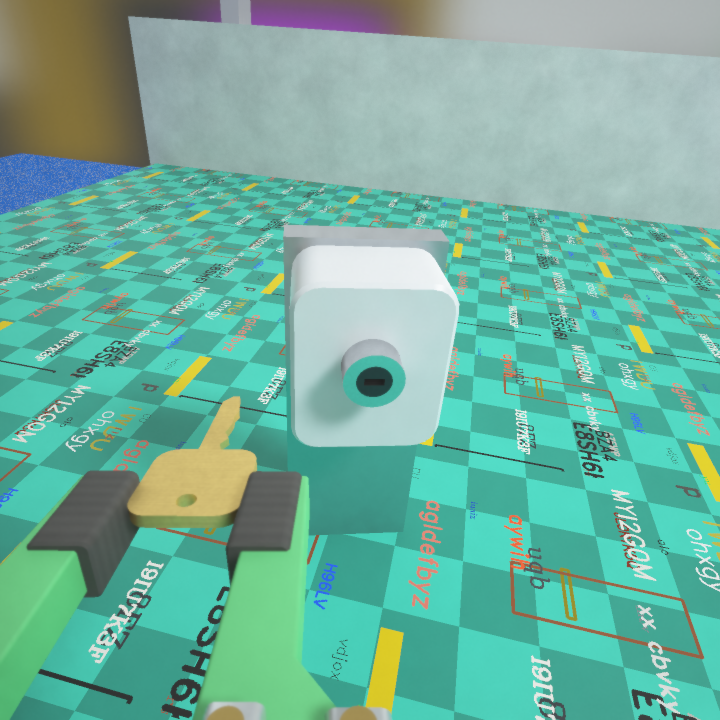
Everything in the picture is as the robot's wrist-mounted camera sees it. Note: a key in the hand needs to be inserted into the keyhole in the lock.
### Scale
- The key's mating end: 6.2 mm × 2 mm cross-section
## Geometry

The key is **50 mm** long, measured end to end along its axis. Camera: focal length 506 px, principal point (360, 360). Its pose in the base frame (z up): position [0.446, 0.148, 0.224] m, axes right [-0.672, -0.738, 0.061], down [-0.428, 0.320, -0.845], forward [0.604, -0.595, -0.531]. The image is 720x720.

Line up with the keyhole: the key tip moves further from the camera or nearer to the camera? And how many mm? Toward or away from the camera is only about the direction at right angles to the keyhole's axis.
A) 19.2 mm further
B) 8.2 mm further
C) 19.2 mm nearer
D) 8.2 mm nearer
B
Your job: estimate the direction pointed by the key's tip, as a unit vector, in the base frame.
[0.73, -0.67, -0.15]
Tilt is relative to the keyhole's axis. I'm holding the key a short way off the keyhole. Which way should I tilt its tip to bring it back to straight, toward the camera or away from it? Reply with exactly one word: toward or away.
toward
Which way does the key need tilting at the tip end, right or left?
Left
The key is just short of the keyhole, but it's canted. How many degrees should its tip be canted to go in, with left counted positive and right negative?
+5°
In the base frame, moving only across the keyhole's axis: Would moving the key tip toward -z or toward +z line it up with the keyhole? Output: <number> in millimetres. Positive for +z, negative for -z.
-7.1
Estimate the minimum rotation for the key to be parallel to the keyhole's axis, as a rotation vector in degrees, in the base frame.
[-5, -7, 6]
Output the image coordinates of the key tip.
(237, 399)
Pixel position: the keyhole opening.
(374, 382)
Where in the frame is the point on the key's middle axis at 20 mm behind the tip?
(219, 438)
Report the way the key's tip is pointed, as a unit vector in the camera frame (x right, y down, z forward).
[-0.01, -0.39, 0.92]
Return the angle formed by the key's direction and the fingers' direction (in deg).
0 degrees
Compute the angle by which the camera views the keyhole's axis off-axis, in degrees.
36 degrees
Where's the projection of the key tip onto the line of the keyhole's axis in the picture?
(381, 417)
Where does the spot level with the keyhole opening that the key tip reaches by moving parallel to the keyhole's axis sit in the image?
(243, 363)
